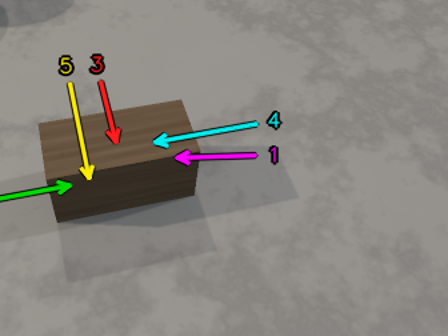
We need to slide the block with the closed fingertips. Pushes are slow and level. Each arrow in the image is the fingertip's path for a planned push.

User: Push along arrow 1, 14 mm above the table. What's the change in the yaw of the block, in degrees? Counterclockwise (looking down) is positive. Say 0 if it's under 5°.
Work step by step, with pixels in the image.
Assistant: The push goes from (255, 155) to (177, 157).
In the image, it goes mostly left.
The center of mass is at (119, 160).
The push's line passes through the center of mass.
Pushing left, through the center of mass, slides it with almost no turn.
Answer: 0
